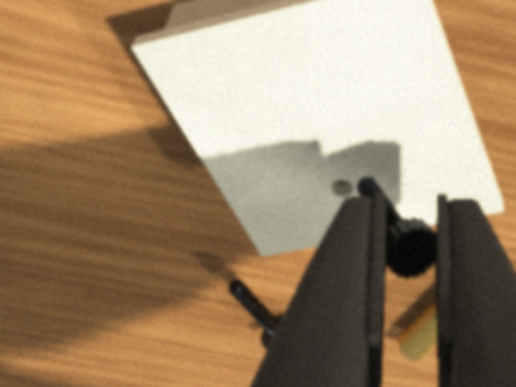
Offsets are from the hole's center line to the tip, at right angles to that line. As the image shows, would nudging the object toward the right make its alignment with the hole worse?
Yes

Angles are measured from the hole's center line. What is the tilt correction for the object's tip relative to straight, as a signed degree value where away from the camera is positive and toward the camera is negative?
-21°

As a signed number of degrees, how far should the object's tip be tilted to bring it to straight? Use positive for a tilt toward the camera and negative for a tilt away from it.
+21°

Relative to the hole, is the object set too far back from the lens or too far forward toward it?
Too far forward toward the lens, 5.9 mm.

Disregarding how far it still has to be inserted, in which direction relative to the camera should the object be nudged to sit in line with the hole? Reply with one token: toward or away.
away

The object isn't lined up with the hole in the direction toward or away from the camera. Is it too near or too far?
Too near

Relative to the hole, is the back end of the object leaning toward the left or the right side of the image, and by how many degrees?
Toward the right side, 21 degrees

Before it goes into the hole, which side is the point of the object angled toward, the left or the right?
It's angled toward the left.

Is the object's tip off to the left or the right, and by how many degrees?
The left, 21°
